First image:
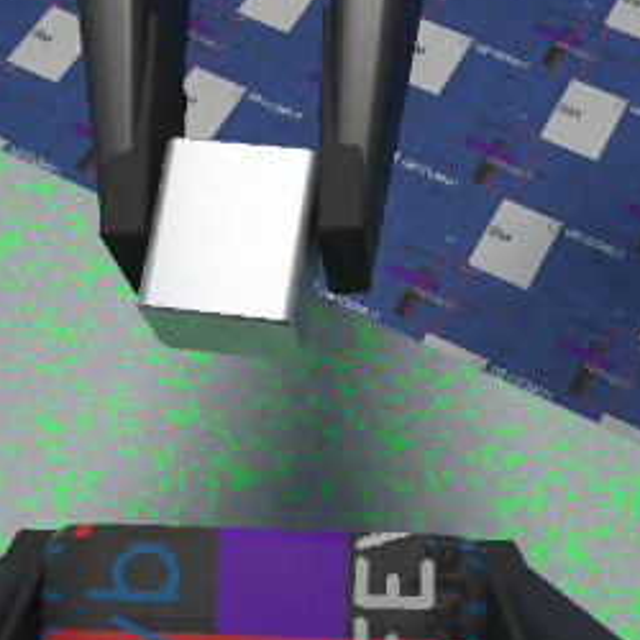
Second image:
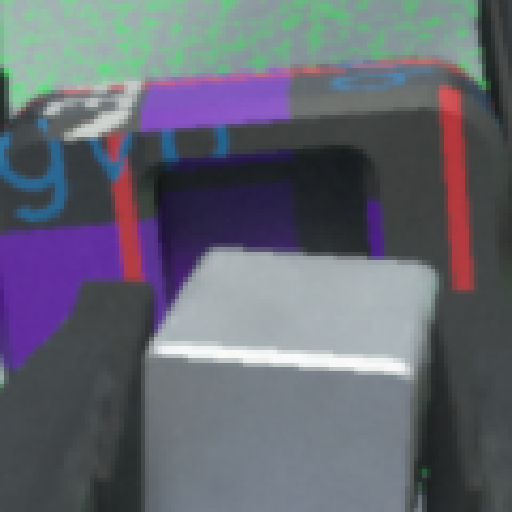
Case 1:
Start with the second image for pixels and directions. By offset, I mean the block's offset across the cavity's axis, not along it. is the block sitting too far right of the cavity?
yes
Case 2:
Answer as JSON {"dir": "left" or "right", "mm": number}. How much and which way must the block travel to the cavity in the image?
{"dir": "left", "mm": 5}
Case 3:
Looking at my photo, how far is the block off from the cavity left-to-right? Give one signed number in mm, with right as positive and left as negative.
+5 mm
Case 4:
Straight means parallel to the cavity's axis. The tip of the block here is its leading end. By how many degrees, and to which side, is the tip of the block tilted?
7° to the right
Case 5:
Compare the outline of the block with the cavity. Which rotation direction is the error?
Clockwise
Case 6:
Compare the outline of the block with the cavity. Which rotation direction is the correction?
Counterclockwise
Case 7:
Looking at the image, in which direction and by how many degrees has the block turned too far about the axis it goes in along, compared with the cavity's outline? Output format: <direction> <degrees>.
clockwise 7
